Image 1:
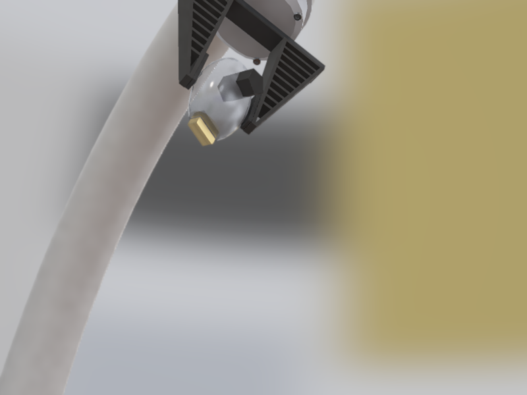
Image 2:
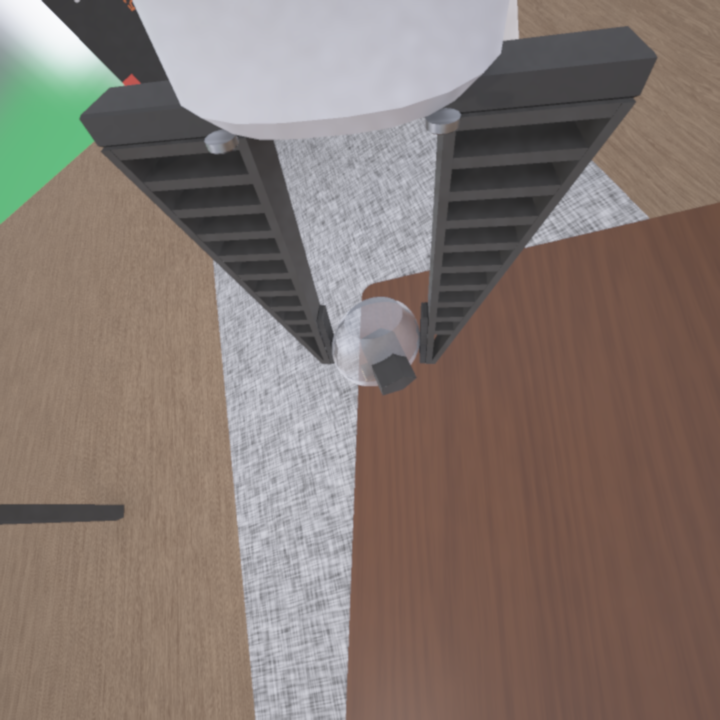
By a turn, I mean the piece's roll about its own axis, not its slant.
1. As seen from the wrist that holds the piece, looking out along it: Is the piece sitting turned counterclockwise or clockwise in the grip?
Counterclockwise

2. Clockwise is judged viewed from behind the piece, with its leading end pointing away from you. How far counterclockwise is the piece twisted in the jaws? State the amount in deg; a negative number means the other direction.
24

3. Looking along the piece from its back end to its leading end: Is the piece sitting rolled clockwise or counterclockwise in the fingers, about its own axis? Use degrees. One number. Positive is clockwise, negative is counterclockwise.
-24

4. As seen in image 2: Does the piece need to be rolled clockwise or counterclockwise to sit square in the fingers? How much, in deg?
Clockwise, 24°
